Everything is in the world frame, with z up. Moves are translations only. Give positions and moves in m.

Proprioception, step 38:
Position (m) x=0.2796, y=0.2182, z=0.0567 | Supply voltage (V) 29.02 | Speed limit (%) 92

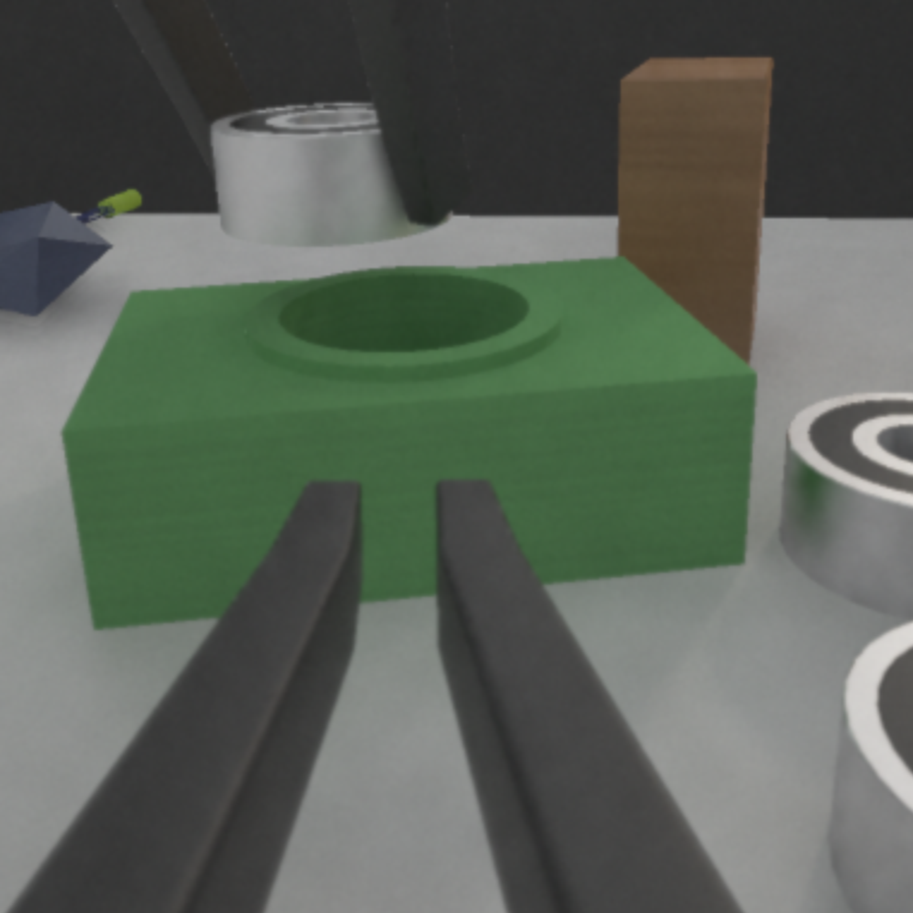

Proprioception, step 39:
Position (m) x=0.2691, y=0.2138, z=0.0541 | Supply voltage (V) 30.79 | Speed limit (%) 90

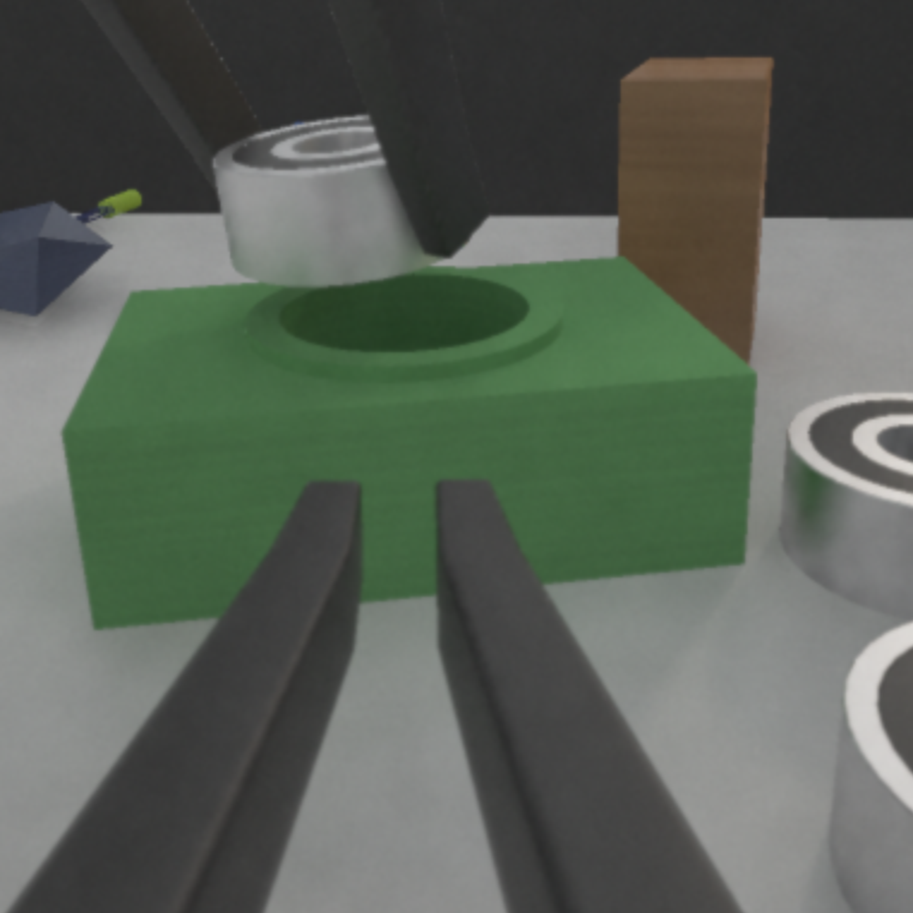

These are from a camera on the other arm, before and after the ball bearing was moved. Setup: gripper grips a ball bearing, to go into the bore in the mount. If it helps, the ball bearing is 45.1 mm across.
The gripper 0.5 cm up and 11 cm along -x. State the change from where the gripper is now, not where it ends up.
x=-0.1100, y=0.0000, z=0.0050
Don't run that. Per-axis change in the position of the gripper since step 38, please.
x=-0.0105, y=-0.0044, z=-0.0026
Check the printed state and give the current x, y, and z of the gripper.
x=0.2691, y=0.2138, z=0.0541
